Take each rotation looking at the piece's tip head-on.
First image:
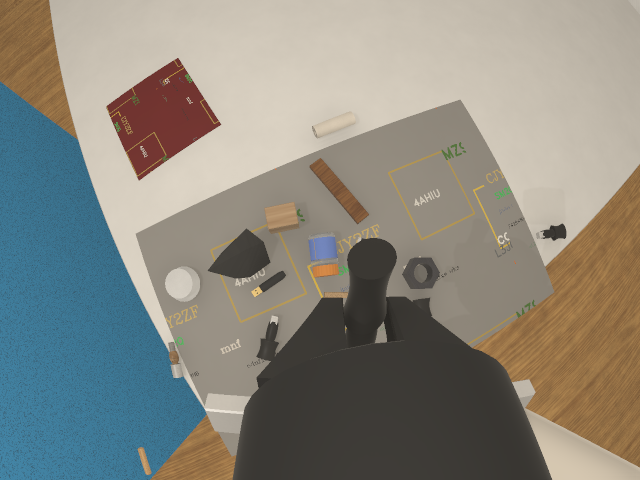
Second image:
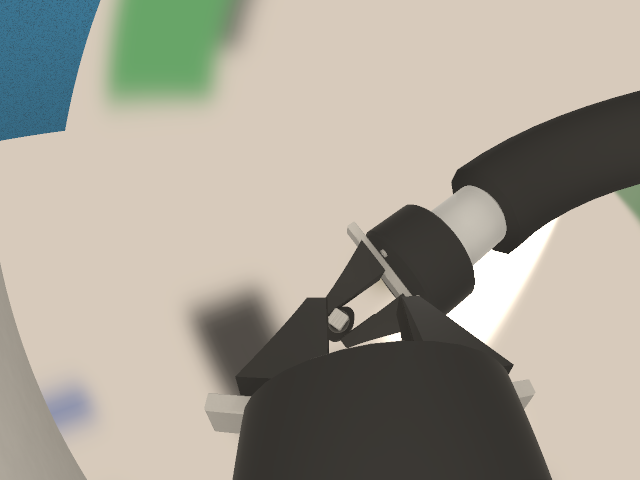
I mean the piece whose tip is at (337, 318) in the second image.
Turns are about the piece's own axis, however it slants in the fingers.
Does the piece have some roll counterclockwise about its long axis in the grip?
Yes

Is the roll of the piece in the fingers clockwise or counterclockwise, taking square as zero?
Counterclockwise

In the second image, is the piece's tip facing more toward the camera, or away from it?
Toward
